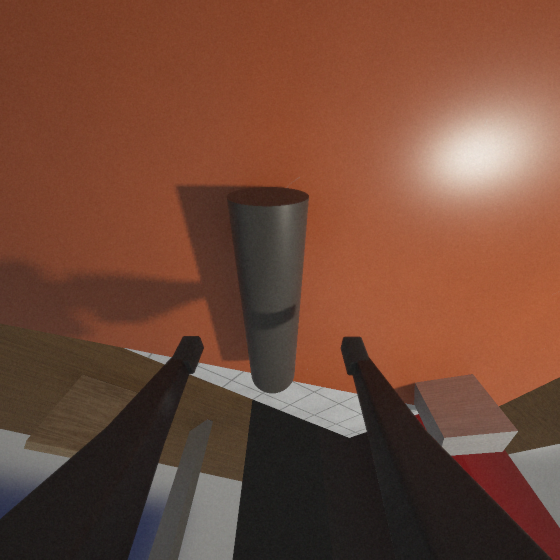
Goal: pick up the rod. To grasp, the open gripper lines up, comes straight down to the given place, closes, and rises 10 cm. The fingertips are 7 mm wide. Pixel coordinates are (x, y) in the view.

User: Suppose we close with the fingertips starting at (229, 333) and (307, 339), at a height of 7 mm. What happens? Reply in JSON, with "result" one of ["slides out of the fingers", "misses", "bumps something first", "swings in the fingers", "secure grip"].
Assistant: {"result": "secure grip"}
